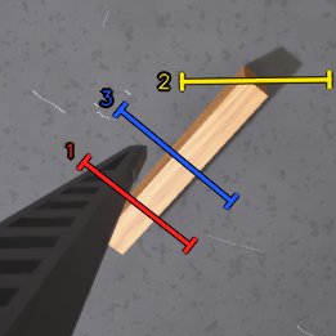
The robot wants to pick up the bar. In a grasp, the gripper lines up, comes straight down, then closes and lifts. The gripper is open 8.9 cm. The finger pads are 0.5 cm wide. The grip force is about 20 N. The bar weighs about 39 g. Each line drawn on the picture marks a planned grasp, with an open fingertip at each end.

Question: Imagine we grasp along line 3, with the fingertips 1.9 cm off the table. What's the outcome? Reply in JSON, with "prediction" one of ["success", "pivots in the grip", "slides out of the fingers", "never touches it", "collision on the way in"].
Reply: {"prediction": "success"}
